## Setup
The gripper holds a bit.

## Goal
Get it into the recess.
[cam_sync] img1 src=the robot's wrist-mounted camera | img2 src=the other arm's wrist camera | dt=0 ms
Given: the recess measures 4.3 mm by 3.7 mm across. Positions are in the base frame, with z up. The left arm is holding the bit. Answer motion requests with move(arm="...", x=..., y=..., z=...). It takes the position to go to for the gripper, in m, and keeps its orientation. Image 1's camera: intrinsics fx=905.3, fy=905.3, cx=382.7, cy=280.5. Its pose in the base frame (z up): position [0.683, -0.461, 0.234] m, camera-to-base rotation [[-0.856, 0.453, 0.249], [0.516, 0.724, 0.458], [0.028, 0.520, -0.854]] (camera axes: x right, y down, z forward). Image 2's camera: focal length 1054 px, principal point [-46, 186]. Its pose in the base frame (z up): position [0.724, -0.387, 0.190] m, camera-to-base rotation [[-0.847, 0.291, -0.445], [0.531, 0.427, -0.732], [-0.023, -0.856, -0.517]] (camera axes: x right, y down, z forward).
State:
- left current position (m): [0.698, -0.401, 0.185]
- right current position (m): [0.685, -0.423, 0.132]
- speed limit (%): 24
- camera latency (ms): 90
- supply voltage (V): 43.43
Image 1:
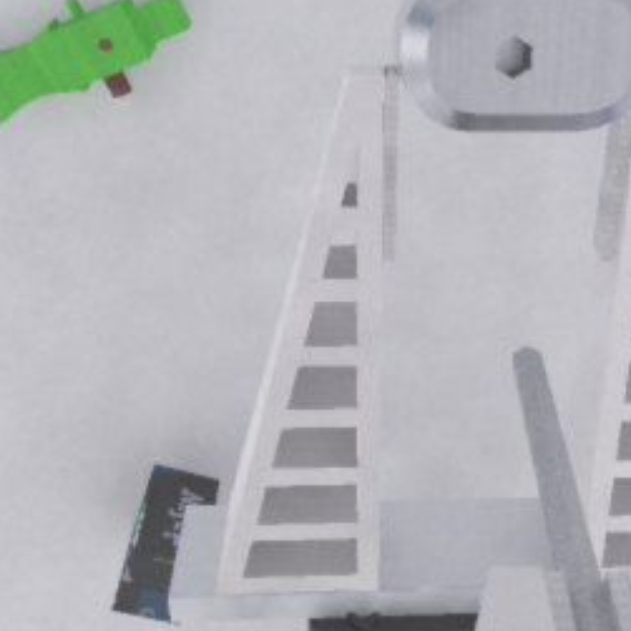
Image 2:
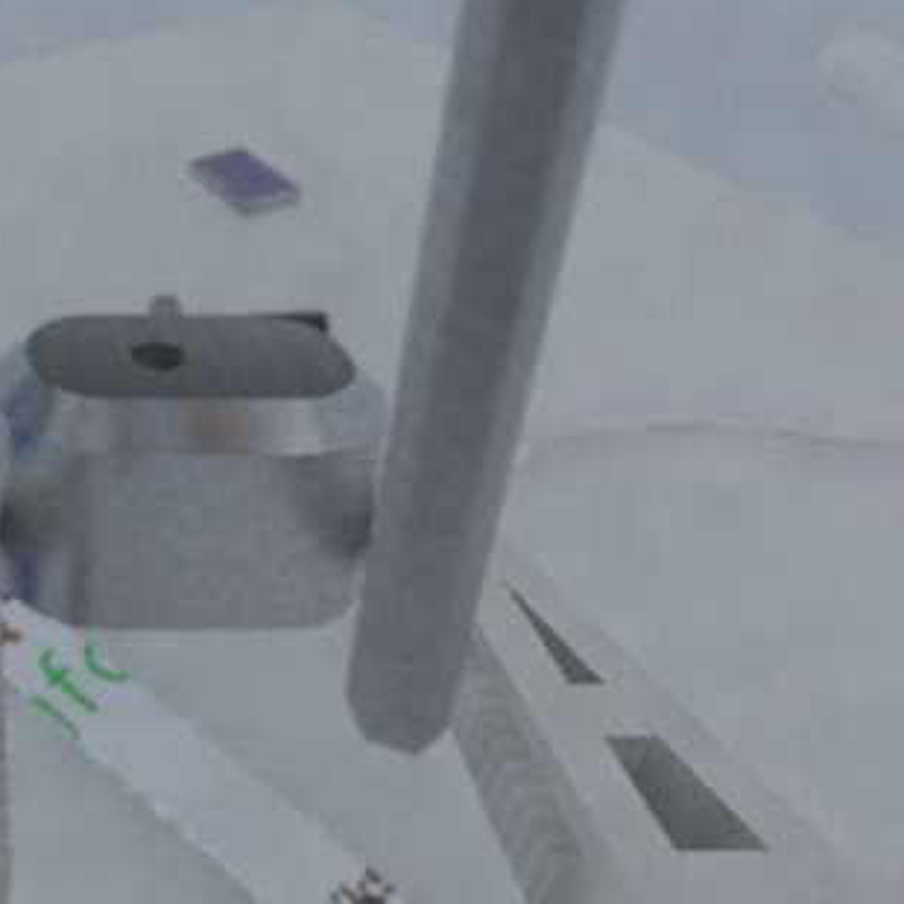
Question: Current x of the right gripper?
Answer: 0.685

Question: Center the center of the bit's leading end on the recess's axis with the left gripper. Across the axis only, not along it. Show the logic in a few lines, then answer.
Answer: Now at [0.698, -0.401, 0.185]
Move by [-0.015, -0.029, -0.007]
x: 0.698 - 0.015 = 0.683
y: -0.401 - 0.029 = -0.430
z: 0.185 - 0.007 = 0.178
=> move(arm="left", x=0.683, y=-0.430, z=0.178)

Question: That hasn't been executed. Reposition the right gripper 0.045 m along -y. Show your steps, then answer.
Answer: Now at [0.685, -0.423, 0.132]
Move by [0.000, -0.045, 0.000]
x: 0.685 + 0.000 = 0.685
y: -0.423 - 0.045 = -0.468
z: 0.132 + 0.000 = 0.132
=> move(arm="right", x=0.685, y=-0.468, z=0.132)

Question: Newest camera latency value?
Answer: 90 ms
